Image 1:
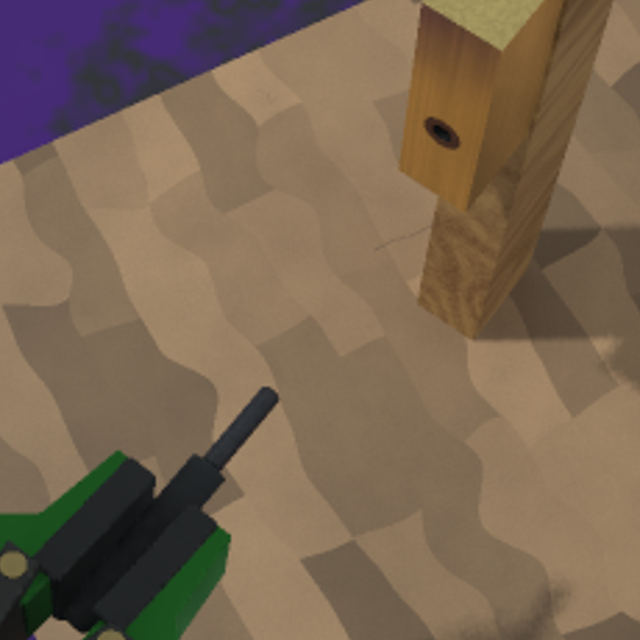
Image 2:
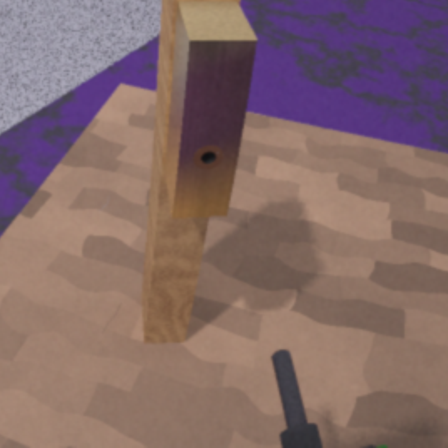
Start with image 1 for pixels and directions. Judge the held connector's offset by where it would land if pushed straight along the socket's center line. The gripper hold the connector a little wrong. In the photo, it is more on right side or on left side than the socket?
Right side
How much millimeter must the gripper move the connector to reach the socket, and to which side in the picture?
6 mm to the left
